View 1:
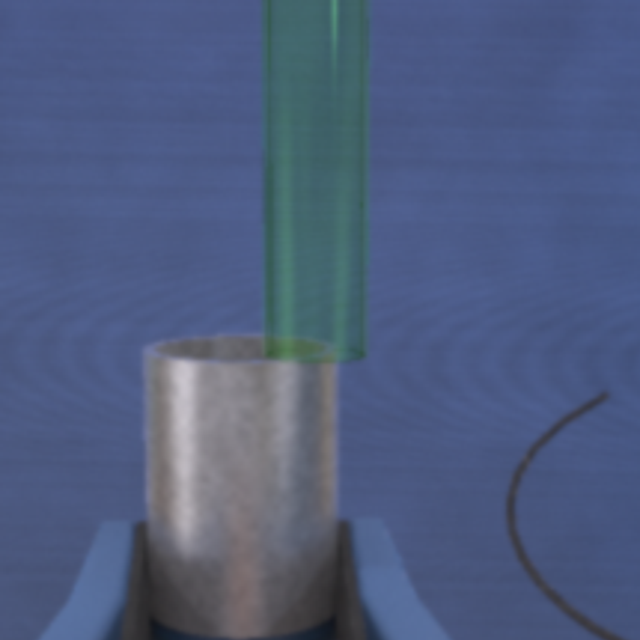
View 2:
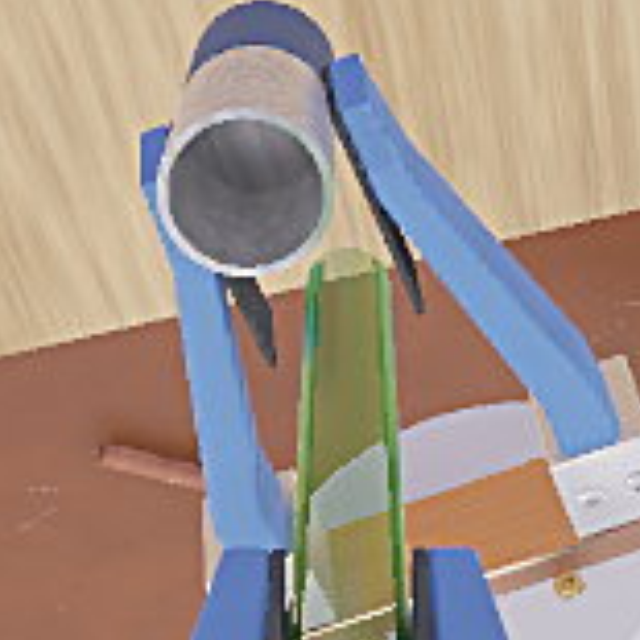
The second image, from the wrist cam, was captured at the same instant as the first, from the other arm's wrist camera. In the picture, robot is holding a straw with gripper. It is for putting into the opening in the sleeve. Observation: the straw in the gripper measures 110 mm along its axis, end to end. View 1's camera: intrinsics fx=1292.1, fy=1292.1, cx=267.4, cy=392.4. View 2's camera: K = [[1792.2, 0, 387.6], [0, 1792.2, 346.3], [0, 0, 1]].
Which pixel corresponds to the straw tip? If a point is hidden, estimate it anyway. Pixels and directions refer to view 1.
[315, 355]
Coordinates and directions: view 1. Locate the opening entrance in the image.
[240, 347]
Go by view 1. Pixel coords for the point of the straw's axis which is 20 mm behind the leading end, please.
[315, 158]
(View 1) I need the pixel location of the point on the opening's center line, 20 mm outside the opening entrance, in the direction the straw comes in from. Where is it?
[238, 172]
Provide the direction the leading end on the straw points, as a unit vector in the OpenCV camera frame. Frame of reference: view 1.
[0.01, 0.98, 0.18]
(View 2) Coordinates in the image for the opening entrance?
[245, 194]
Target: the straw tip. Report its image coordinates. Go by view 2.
[347, 286]
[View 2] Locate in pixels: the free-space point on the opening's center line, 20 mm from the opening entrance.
[236, 250]
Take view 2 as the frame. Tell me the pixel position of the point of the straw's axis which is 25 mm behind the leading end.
[348, 366]
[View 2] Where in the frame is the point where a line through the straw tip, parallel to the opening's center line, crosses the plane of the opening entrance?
[347, 281]
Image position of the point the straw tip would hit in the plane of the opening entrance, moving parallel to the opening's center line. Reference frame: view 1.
[315, 368]
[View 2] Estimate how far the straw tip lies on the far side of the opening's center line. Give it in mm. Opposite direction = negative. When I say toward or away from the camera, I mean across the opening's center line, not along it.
10.9
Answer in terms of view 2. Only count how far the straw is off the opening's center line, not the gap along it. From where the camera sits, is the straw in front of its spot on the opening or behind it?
behind
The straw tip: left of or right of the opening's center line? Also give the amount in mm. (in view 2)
13.8 mm right
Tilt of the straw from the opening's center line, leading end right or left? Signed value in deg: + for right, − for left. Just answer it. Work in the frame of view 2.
0
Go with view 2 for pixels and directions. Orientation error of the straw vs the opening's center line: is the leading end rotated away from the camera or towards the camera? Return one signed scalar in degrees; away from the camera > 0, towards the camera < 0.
0
